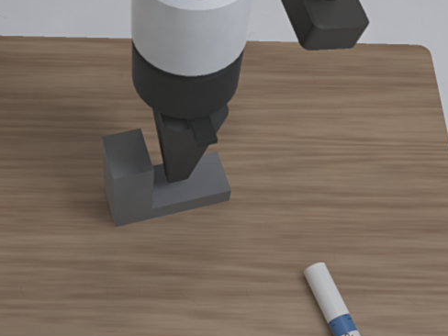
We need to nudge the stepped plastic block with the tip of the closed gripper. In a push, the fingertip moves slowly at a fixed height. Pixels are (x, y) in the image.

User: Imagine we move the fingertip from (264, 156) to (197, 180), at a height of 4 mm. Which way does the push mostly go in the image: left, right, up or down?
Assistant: left

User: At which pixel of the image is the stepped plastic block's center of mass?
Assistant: (146, 181)

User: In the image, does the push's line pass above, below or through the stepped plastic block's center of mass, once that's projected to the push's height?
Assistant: Through it

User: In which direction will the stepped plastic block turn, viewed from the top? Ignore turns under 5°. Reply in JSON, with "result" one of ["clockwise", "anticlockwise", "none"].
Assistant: {"result": "none"}
